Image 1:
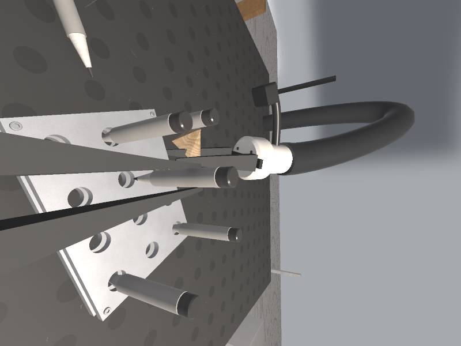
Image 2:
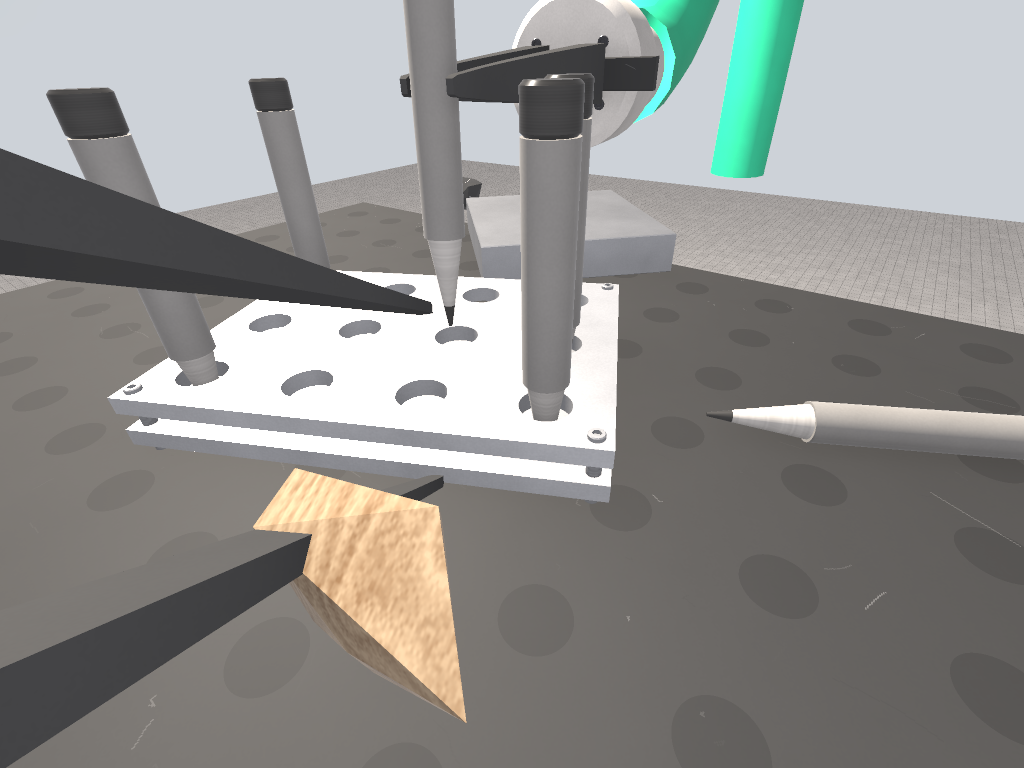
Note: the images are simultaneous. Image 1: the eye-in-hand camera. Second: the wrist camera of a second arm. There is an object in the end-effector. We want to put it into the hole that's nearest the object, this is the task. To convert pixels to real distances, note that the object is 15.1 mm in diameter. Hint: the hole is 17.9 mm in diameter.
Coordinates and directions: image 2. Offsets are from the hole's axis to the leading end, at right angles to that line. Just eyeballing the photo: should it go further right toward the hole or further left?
It should go further right.

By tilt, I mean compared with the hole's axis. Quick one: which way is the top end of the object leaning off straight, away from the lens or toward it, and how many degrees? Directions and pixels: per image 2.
Away from the lens, 3.7°

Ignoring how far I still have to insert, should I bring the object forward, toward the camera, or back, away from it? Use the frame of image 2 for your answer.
I should bring it back.

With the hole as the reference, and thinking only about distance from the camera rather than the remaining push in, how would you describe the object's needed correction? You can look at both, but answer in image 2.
Further from the camera

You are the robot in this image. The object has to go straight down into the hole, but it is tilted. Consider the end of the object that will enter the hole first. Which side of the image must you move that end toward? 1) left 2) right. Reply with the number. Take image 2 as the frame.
2

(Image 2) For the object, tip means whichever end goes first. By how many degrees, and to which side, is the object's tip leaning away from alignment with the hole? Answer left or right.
1.7 degrees, left
